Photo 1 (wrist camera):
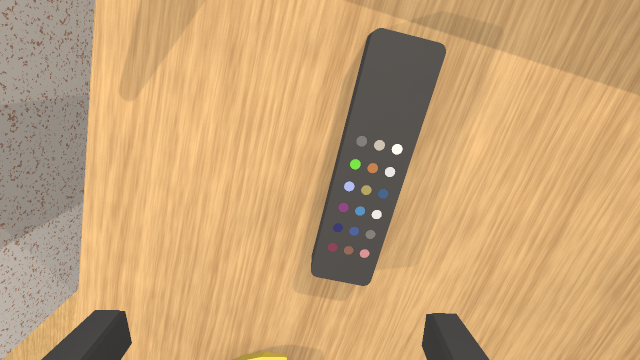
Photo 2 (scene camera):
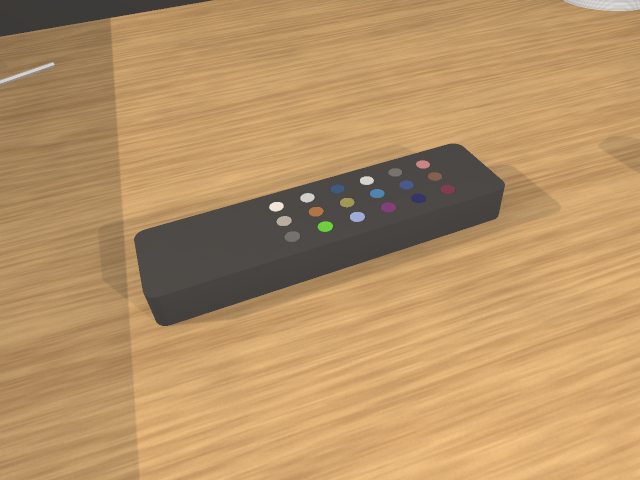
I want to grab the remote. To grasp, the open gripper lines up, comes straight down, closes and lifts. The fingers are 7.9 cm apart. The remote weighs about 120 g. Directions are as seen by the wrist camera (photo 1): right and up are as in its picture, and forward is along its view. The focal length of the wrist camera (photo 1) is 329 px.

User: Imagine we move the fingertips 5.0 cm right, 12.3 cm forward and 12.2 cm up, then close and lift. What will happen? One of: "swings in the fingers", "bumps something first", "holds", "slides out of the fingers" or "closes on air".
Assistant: holds

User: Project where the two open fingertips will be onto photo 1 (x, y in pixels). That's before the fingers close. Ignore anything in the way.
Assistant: (318, 50) and (441, 53)

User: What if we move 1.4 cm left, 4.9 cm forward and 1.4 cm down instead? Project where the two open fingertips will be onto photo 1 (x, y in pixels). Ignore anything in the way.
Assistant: (164, 308) and (353, 310)

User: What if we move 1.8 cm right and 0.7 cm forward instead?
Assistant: (205, 315) and (477, 318)

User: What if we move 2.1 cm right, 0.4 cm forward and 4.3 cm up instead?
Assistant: (213, 167) and (493, 172)

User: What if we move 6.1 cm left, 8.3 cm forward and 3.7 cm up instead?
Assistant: (104, 184) and (256, 187)
